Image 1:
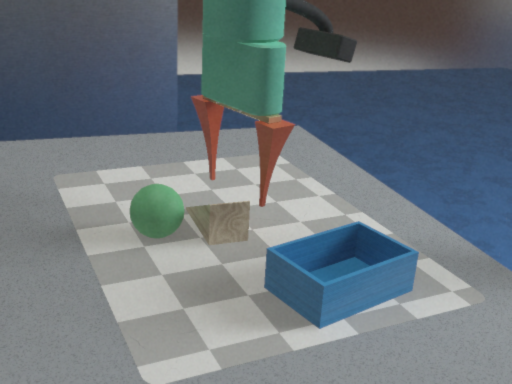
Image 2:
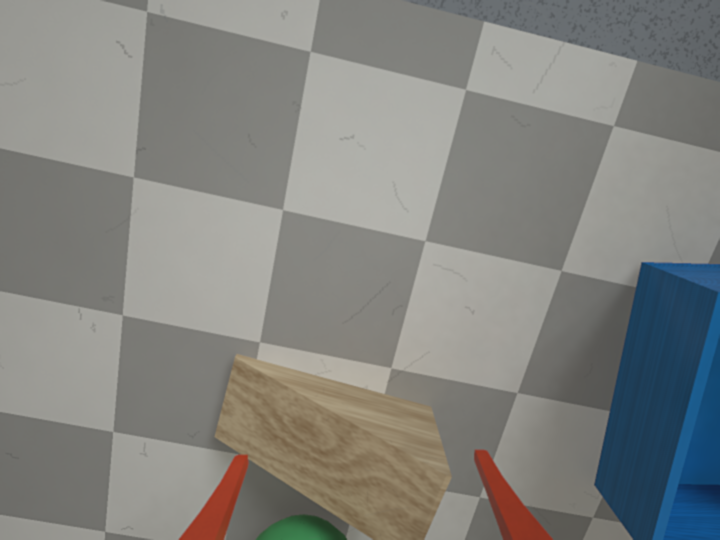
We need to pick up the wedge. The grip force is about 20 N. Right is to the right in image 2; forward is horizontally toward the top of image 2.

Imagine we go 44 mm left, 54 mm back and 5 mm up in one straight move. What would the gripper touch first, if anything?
The wedge
